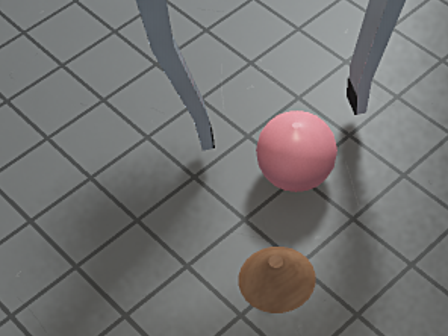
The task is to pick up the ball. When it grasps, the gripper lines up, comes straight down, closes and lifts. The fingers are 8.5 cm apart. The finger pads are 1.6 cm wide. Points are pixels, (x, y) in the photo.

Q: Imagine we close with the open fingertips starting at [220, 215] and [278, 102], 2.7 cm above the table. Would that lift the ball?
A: No.
